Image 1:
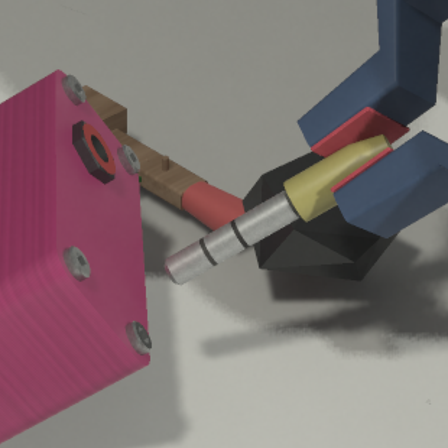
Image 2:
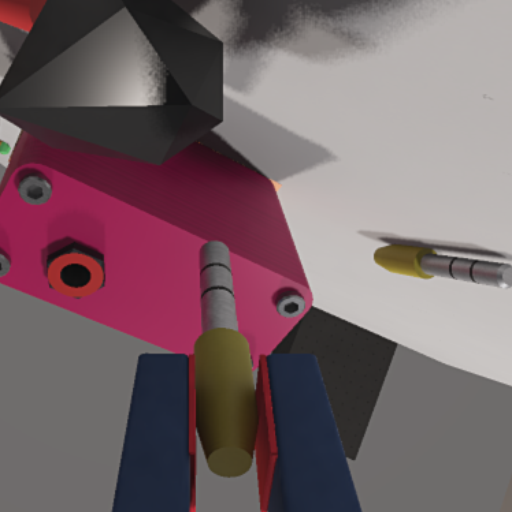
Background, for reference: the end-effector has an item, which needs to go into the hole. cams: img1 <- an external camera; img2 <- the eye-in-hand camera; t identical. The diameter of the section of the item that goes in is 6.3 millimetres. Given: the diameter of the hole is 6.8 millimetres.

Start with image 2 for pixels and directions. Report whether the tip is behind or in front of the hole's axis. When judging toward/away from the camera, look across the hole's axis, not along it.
In front

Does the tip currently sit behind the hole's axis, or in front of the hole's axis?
In front

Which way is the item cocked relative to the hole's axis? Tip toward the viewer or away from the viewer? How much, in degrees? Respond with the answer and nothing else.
3 deg away

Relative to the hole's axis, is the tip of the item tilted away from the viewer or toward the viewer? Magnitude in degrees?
3 deg away

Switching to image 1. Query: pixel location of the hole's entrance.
x=99, y=148

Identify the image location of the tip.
x=170, y=274

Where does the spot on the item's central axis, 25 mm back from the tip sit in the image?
x=274, y=214

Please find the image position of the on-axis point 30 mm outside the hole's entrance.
x=221, y=78

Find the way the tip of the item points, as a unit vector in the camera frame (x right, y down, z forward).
[-0.84, 0.49, 0.24]

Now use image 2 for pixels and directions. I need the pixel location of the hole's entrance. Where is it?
x=75, y=275

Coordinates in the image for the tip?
x=213, y=251

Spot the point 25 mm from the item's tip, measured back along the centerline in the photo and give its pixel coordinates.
x=219, y=329

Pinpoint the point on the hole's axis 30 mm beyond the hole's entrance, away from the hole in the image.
x=58, y=382

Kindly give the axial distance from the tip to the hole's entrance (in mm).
2.4

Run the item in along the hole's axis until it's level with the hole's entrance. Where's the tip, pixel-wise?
x=212, y=244

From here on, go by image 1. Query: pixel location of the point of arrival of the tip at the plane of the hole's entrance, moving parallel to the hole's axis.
x=160, y=279

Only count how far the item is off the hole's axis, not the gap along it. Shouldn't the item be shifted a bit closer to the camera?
No
